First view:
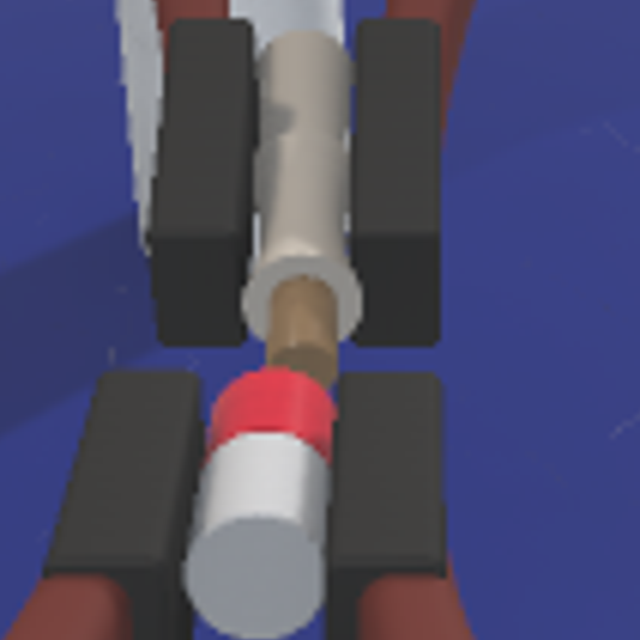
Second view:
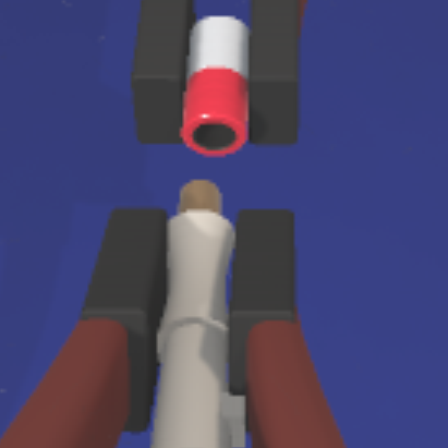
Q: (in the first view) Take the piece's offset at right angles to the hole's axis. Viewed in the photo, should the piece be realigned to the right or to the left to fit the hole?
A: Left
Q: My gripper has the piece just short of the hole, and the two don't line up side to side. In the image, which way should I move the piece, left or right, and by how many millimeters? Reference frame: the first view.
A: Left, 1.9 mm
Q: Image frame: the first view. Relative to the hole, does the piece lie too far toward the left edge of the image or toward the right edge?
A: It lies too far toward the right edge.
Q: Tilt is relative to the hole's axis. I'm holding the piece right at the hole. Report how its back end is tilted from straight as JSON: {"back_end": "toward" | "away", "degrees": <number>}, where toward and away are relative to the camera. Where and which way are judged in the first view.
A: {"back_end": "toward", "degrees": 11.4}
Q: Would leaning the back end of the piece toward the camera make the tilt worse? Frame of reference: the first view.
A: Yes
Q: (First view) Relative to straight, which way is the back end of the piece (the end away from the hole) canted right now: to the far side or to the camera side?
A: Camera side
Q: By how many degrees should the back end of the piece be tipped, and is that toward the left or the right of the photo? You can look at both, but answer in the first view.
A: 3.8°, toward the right.
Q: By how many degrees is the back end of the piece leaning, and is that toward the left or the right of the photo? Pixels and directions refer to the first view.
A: 3.8°, toward the left.
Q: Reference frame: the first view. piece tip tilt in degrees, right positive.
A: 3.8
